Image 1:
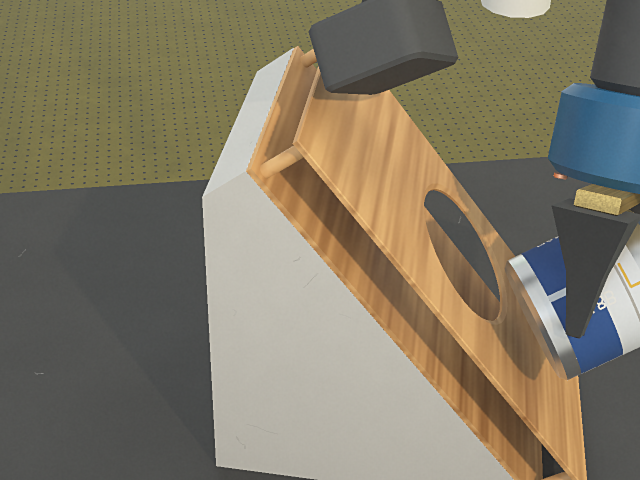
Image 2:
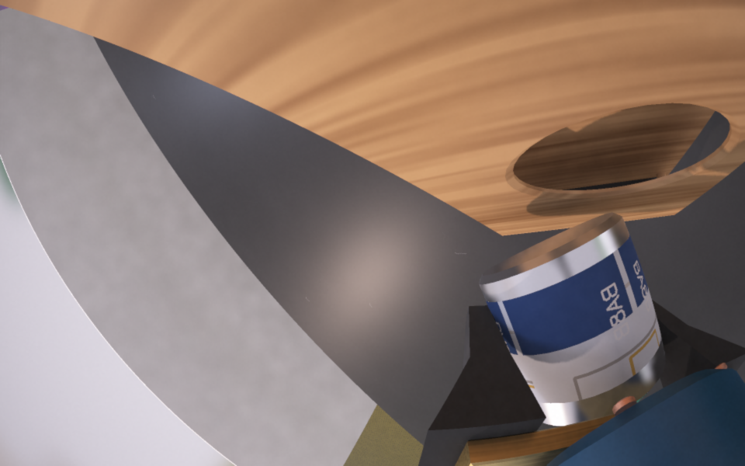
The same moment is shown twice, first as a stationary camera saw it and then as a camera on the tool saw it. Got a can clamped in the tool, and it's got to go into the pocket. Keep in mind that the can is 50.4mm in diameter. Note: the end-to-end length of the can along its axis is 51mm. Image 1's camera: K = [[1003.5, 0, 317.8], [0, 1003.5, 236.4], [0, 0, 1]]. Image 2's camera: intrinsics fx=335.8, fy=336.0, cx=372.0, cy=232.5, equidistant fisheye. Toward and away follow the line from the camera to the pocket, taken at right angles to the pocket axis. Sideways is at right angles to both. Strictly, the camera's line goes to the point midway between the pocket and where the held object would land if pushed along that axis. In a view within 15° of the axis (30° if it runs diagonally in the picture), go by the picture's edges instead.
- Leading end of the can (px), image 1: x=531, y=322

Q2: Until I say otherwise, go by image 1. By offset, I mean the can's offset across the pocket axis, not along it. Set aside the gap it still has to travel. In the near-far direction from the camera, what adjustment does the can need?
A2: Move it farther from the camera.

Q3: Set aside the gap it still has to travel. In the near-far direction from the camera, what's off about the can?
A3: It's too near the camera.
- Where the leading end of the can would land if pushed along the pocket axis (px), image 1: x=501, y=335
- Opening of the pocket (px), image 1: x=466, y=252
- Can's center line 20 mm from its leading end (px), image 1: x=579, y=299

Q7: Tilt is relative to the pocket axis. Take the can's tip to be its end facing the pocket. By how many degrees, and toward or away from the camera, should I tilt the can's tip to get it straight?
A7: 22 degrees, away from the camera.

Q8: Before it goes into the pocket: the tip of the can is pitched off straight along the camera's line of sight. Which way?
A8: Toward the lens

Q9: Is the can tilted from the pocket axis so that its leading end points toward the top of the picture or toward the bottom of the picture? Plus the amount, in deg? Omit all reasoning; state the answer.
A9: 1 degree down
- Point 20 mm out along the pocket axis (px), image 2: x=638, y=250
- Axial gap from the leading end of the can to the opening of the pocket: 13.5 mm
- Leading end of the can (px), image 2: x=547, y=244
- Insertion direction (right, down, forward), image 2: [-0.02, -0.99, 0.17]
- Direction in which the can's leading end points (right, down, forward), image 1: [-0.90, 0.44, 0.09]
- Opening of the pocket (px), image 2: x=625, y=165
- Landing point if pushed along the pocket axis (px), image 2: x=543, y=201
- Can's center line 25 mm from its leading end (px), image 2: x=575, y=316

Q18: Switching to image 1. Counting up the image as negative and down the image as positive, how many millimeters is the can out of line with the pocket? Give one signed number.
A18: +34.9 mm

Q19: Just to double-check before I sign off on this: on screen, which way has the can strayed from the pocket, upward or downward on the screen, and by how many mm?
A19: Downward, 34.9 mm
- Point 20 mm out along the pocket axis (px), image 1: x=510, y=231

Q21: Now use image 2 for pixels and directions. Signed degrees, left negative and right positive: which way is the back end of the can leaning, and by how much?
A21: +18°

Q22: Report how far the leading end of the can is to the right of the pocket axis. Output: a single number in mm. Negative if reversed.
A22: -25.2

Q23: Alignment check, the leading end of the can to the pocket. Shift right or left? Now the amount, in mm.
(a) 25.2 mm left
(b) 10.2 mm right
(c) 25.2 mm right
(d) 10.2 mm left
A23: c
